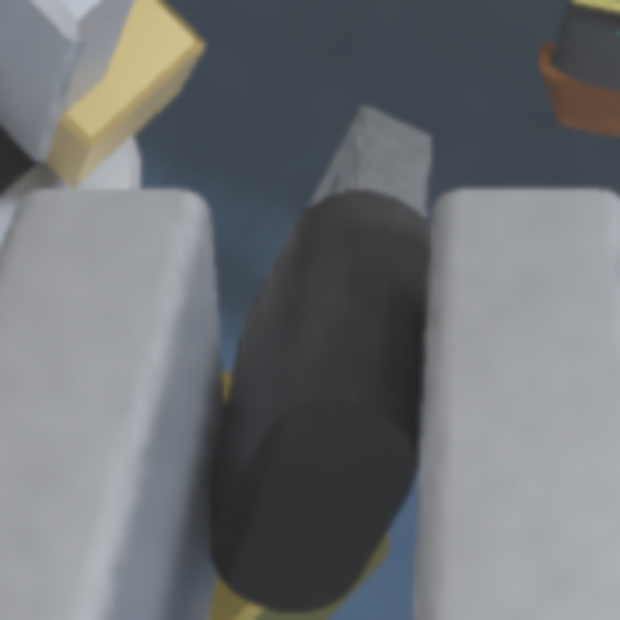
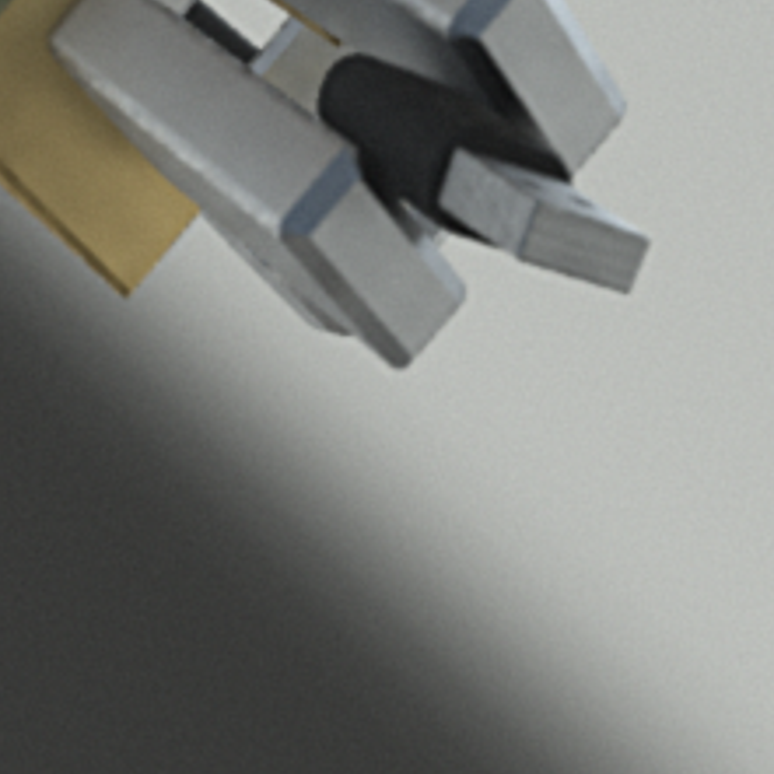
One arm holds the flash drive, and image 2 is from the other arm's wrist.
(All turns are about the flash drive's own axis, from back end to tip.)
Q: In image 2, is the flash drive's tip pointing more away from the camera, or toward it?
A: Toward
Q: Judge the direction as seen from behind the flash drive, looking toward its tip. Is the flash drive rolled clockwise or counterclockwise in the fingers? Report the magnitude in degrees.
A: 27 deg clockwise
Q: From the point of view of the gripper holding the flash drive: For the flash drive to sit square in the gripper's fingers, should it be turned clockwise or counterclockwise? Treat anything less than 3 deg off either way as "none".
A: Counterclockwise
